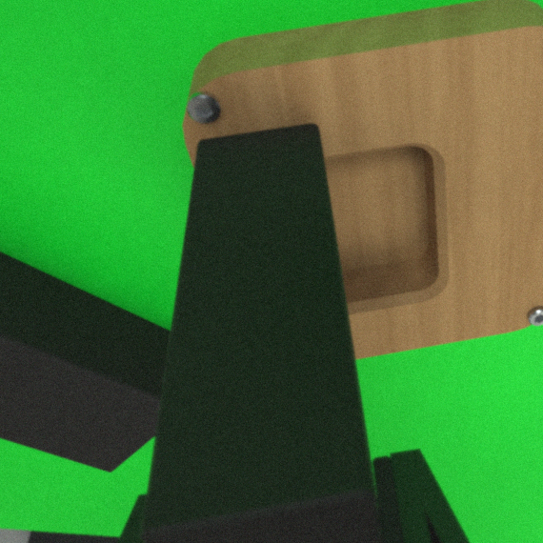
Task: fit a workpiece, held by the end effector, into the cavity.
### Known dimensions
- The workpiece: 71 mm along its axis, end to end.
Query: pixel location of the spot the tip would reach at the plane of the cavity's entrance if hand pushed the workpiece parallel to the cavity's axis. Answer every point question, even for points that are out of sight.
[274, 198]

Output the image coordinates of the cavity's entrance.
[370, 238]

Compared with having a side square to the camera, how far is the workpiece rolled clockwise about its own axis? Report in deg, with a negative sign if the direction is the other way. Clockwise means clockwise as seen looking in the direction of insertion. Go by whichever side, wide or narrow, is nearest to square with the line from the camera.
-9

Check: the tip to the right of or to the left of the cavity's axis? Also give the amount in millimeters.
left, 19 mm

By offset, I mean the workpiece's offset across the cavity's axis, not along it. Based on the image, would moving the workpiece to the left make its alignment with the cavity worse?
Yes

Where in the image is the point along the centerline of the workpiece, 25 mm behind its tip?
[277, 291]

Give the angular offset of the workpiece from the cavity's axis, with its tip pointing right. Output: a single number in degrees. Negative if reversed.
-1

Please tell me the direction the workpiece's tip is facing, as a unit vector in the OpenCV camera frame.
[-0.14, -0.61, 0.78]

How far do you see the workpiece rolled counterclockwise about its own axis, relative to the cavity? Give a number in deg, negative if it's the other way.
-1

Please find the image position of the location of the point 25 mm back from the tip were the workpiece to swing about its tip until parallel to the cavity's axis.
[275, 291]

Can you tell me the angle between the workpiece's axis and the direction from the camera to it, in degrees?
37°

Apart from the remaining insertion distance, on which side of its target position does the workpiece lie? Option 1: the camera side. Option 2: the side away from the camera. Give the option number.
1

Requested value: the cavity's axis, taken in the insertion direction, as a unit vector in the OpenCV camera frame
[-0.13, -0.61, 0.79]

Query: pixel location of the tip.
[274, 202]

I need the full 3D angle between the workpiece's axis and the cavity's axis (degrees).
1°
